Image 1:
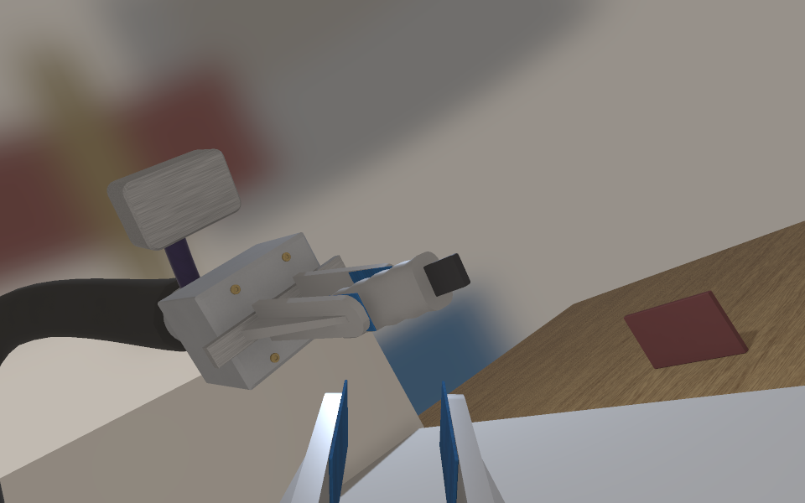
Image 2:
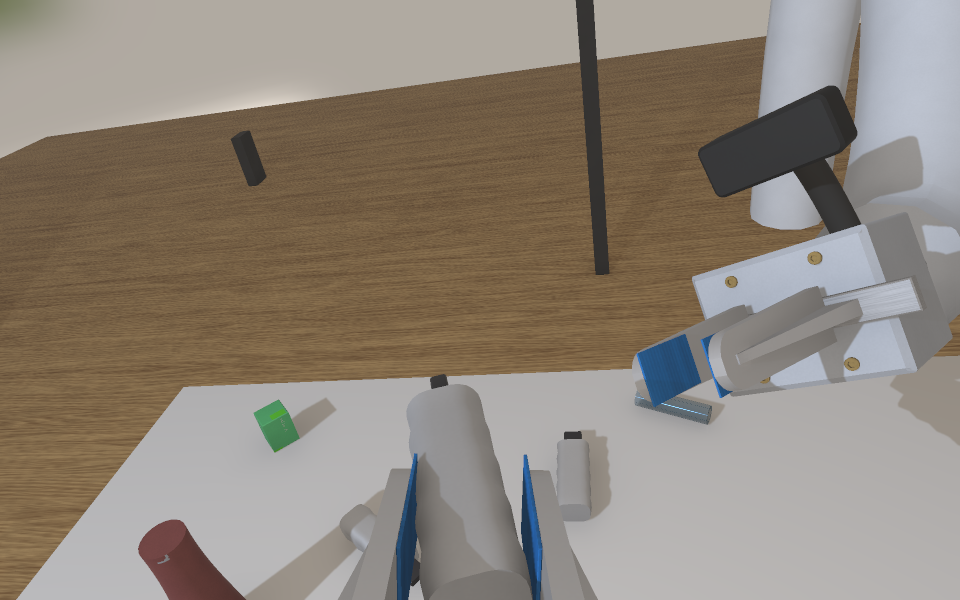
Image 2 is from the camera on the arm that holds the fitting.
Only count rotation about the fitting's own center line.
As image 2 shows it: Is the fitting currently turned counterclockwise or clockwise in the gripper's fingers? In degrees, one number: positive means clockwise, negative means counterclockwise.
-11.5
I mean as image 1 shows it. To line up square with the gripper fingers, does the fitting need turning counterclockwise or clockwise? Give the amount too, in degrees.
11.5° counterclockwise
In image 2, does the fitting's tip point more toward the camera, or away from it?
Away
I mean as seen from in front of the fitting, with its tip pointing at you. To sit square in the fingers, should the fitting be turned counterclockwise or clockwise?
Counterclockwise
